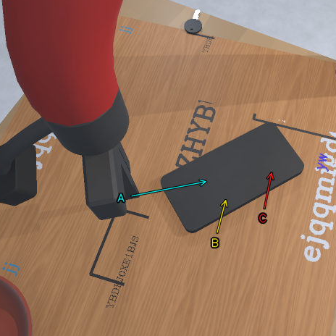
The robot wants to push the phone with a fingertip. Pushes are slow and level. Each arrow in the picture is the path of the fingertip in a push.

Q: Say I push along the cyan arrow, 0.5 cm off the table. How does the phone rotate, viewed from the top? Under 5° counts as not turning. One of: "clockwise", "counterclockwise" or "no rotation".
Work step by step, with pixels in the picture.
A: The push goes from (131, 196) to (205, 181).
In the picture, it goes mostly right.
The center of mass is at (232, 174).
The push's line passes through the center of mass.
Pushing right, through the center of mass, slides it with almost no turn.
Answer: no rotation
